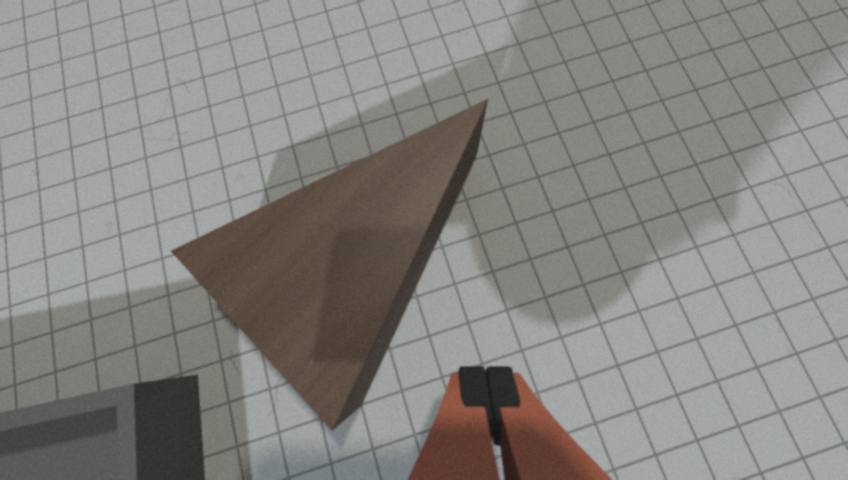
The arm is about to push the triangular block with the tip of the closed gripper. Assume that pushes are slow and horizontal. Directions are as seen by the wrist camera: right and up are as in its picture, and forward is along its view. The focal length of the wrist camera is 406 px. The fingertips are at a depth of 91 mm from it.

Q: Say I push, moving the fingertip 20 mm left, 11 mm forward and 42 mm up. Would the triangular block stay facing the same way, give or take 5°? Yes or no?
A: No
